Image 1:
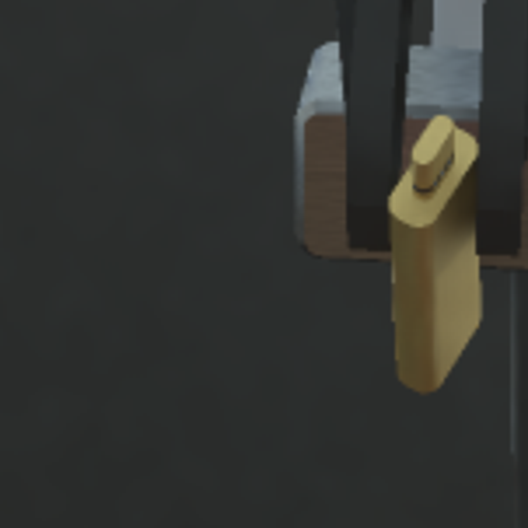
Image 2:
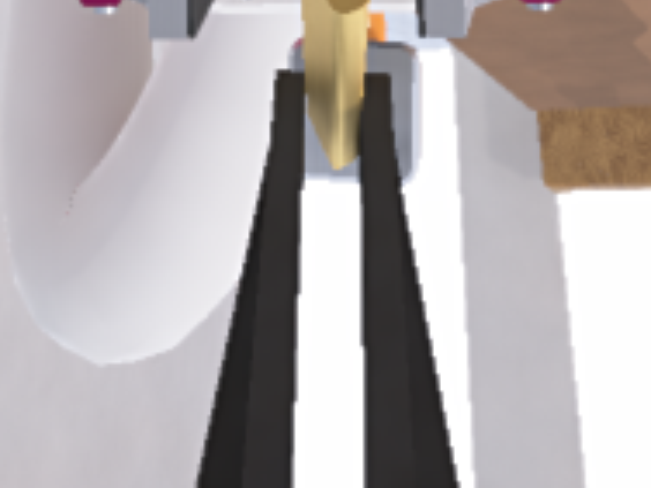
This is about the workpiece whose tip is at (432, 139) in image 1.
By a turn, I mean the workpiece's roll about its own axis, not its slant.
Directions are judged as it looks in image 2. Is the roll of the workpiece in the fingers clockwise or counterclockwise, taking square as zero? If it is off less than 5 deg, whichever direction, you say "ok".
counterclockwise

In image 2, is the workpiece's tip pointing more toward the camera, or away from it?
away

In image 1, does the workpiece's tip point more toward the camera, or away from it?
toward
